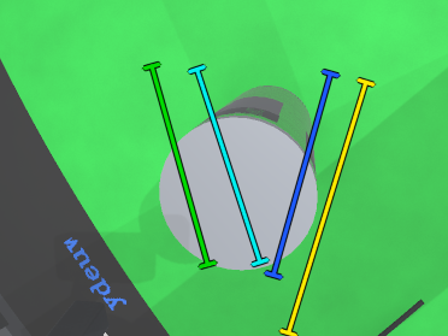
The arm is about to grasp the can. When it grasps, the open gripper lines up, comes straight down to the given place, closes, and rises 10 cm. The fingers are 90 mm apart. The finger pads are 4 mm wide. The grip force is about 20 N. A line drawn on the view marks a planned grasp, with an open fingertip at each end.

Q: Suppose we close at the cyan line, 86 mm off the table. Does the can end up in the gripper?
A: Yes
